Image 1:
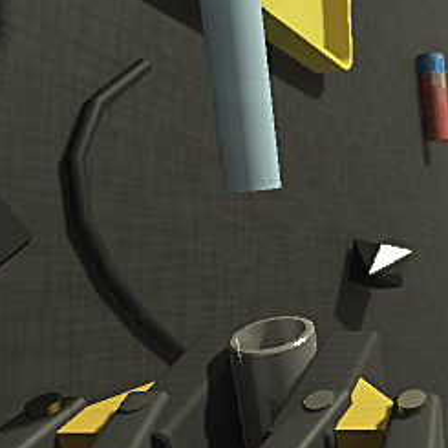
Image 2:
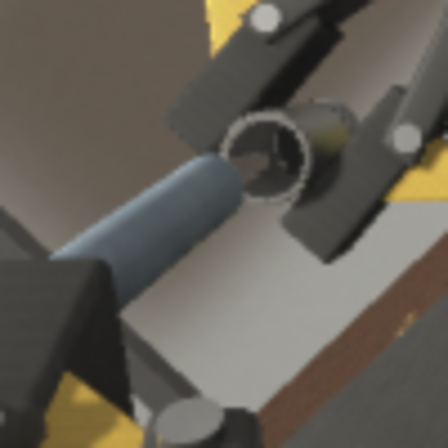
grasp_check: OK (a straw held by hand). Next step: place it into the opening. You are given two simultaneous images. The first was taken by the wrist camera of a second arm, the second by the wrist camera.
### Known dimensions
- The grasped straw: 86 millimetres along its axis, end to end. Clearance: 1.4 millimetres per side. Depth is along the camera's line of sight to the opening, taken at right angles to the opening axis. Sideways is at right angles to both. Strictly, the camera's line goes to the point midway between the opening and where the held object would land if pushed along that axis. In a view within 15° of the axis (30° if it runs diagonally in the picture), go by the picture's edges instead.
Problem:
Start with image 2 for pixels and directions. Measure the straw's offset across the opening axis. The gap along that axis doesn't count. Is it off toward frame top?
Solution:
No

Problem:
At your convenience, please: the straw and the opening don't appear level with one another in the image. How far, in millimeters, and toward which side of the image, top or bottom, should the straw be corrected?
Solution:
Toward the top, 1 mm

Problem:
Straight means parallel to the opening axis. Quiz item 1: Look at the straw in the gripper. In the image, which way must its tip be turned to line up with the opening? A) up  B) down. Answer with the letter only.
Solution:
B

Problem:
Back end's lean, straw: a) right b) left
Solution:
b

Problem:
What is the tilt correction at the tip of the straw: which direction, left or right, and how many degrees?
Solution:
Left, 3°

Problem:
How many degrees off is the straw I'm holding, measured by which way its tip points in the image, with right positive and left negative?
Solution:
3°
